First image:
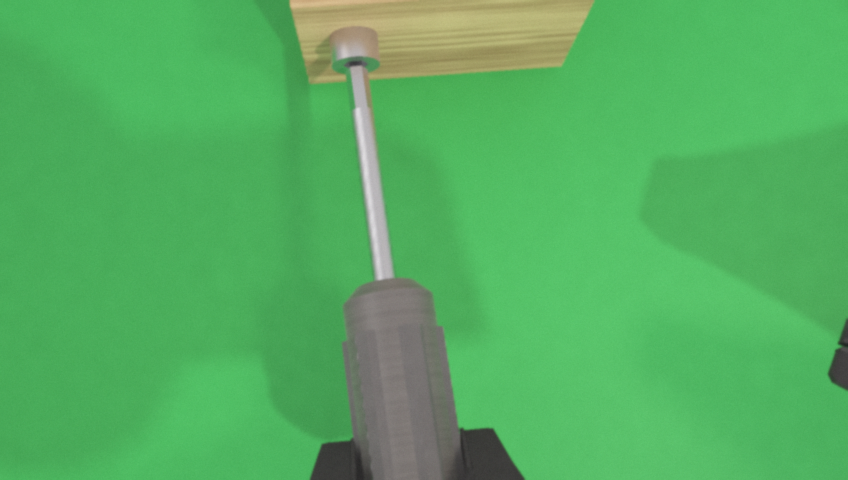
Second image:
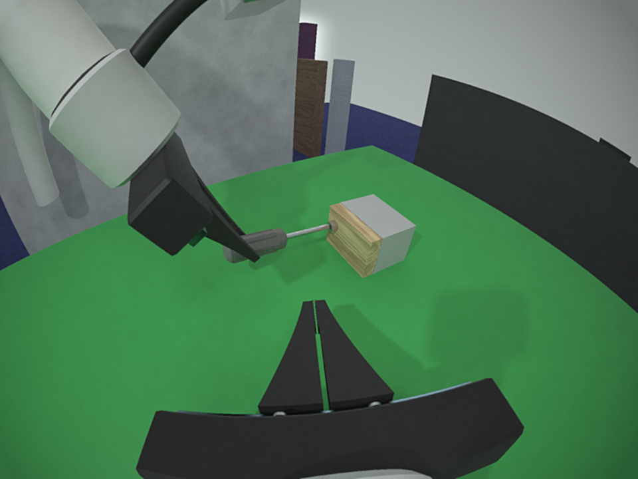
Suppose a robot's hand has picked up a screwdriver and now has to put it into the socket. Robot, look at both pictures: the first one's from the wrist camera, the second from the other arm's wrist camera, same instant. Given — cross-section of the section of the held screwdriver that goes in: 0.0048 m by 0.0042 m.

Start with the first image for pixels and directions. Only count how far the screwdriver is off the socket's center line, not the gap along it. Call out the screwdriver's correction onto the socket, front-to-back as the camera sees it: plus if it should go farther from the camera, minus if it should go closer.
+1.2 mm
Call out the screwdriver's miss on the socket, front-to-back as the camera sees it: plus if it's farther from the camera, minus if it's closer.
-1.2 mm
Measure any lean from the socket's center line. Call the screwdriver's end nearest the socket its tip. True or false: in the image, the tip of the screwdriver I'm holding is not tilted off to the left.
False
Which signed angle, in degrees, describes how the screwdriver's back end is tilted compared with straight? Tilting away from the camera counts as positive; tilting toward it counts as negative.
-6°
